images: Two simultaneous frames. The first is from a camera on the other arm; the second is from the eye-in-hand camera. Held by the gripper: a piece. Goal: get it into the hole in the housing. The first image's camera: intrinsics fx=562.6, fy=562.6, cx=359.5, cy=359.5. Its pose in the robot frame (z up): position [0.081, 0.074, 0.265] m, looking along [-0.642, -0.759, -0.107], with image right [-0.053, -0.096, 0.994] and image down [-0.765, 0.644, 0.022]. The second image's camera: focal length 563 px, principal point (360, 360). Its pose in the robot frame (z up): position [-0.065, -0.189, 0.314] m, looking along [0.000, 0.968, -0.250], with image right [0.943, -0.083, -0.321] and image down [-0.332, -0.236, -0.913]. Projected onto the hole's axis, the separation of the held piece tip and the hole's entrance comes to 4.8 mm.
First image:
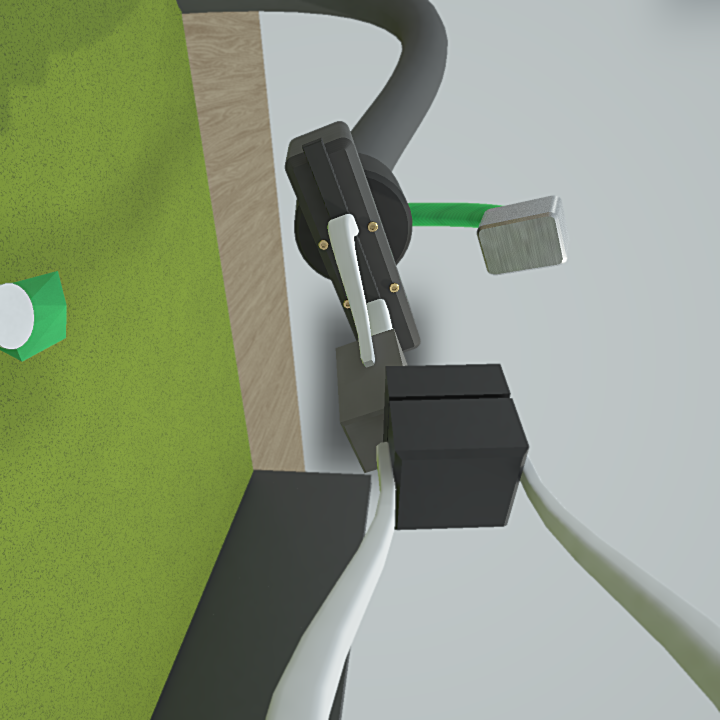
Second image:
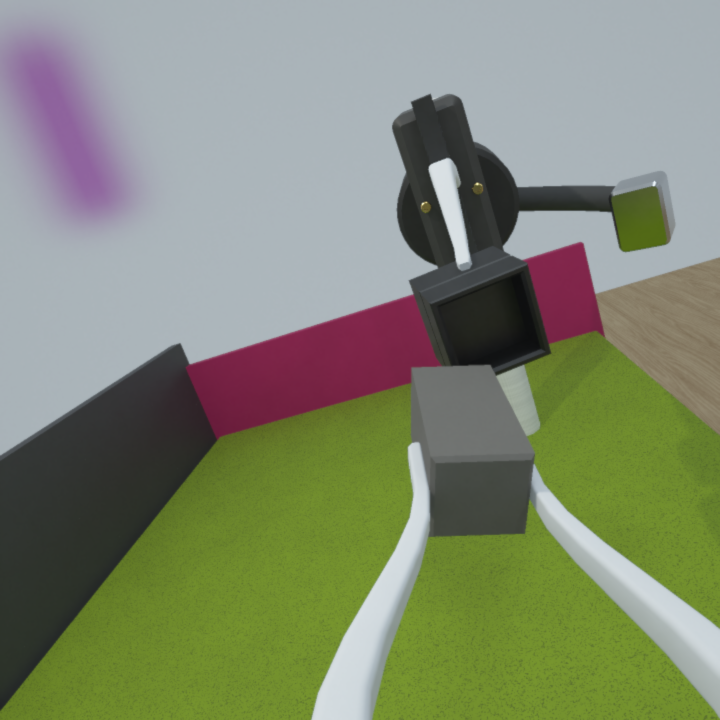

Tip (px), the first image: (387, 440)
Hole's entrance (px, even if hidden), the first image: (437, 404)
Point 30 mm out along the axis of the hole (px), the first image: (424, 337)
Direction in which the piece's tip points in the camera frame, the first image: [0.07, 0.53, -0.84]
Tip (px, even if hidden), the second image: (448, 399)
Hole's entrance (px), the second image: (492, 329)
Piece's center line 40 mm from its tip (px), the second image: (476, 487)
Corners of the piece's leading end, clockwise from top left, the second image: (414, 369), (485, 366), (481, 427), (413, 429)
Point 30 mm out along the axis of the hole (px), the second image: (536, 368)
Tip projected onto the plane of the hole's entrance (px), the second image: (444, 392)
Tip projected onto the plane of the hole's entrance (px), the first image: (388, 452)
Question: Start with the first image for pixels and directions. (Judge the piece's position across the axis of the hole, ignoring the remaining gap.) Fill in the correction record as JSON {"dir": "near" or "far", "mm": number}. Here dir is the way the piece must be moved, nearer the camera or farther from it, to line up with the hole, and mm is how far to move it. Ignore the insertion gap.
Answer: {"dir": "near", "mm": 16.7}
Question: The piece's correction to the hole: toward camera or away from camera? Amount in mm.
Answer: Toward camera, 16.7 mm.
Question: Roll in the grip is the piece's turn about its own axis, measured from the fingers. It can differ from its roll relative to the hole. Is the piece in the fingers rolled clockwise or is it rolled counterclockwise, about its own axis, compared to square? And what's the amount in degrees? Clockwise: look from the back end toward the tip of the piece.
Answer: 0.0°
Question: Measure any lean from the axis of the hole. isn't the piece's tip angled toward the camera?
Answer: yes
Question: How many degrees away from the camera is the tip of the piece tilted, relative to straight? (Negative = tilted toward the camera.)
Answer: -7.3°
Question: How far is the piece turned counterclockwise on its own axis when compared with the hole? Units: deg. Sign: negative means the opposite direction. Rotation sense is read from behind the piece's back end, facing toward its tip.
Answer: -19.0
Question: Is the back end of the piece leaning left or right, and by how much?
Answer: Left, 2.9°
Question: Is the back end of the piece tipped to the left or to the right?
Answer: left
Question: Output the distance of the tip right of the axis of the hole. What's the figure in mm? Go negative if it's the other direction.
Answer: -15.7
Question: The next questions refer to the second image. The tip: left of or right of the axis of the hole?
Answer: Left
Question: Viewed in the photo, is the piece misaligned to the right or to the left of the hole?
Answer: Left
